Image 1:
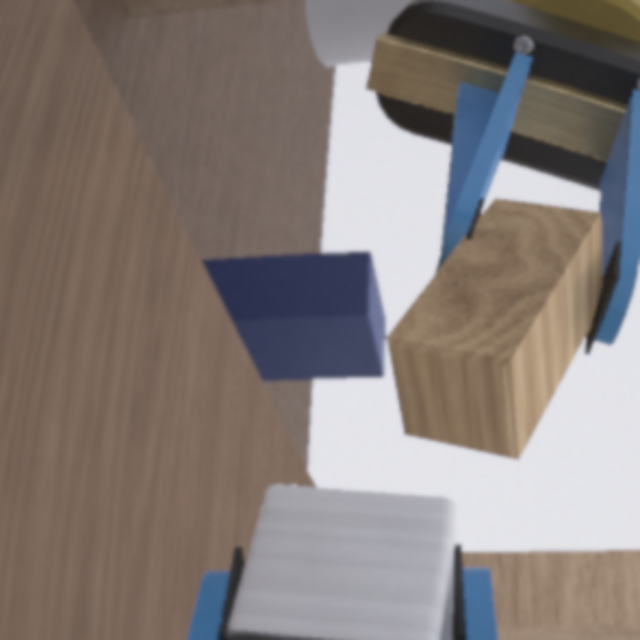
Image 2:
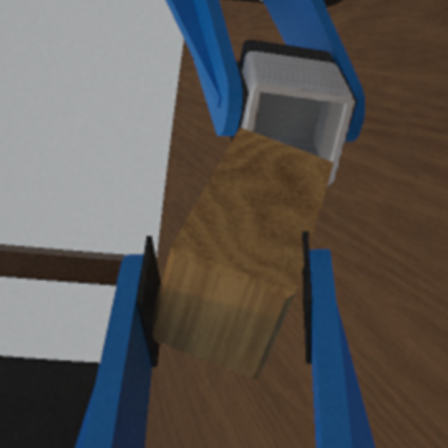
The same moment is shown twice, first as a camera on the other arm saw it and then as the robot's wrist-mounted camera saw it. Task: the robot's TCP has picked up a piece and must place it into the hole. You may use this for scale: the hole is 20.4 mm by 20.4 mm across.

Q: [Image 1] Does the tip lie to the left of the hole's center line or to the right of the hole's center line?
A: Right
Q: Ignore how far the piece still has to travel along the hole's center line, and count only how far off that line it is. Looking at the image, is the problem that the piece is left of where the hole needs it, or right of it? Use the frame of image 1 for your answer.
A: It's right of it.
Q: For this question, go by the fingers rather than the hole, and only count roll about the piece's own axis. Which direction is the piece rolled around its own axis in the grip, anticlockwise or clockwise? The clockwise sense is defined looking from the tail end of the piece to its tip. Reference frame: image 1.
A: Clockwise
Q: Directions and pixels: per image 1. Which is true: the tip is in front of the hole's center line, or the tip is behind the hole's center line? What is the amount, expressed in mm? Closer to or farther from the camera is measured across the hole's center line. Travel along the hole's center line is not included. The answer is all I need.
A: In front, 2.8 mm
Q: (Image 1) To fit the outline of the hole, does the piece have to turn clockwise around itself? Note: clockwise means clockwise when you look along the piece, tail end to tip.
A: No
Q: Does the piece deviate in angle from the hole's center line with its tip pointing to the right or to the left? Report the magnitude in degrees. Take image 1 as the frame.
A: Left, 18°
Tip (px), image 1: [451, 403]
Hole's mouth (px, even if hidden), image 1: [367, 547]
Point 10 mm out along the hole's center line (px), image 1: [377, 491]
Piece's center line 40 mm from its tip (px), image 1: [539, 267]
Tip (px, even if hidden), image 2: [273, 182]
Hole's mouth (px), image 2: [295, 137]
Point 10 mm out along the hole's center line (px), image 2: [301, 155]
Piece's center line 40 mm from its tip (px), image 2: [225, 295]
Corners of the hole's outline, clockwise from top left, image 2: [262, 93], [345, 104], [326, 178], [246, 168]
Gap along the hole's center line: 27.4 mm
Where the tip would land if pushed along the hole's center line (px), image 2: [261, 127]
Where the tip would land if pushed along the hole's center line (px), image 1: [430, 545]
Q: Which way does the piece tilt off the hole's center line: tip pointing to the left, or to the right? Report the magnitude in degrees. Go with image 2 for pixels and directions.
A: Right, 17°
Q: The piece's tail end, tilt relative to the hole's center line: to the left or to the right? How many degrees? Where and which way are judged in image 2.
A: Left, 17°
